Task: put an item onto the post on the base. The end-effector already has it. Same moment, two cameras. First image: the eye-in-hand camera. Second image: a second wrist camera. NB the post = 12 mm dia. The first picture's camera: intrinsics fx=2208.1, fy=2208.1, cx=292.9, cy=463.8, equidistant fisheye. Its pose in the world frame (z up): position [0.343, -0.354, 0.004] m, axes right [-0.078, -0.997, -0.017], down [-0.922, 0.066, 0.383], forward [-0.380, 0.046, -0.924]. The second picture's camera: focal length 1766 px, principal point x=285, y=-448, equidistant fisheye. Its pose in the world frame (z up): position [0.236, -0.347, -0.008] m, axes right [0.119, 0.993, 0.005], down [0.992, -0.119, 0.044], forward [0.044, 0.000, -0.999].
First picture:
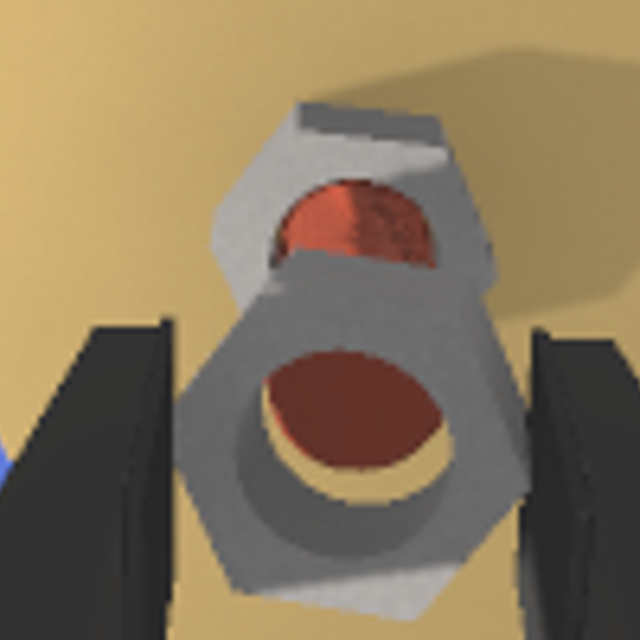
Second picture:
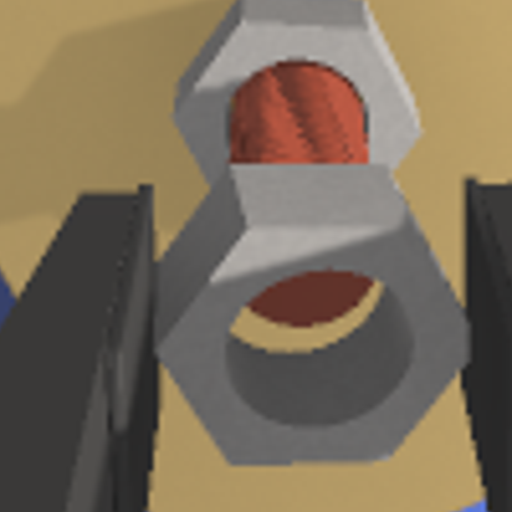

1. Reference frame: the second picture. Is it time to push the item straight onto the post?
No. Swing the item's rear end 8 degrees left and 4 degrees towards the camera, pivoting on its leading end. Then push it straight on.
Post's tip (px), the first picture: x=358, y=390
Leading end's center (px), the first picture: x=364, y=406
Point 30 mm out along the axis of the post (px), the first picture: x=364, y=596
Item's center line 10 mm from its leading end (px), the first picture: x=343, y=455
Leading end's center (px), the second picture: x=297, y=278
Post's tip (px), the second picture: x=301, y=261
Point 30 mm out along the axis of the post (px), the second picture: x=308, y=475
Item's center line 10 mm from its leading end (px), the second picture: x=319, y=349
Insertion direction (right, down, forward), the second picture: [-0.01, -0.04, 1.00]
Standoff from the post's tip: 3 mm
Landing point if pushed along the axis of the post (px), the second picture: x=296, y=261
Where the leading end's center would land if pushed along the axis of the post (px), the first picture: x=363, y=390
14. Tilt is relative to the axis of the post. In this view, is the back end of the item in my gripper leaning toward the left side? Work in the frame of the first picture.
Yes
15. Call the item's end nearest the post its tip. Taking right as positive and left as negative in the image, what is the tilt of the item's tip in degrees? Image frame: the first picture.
8°
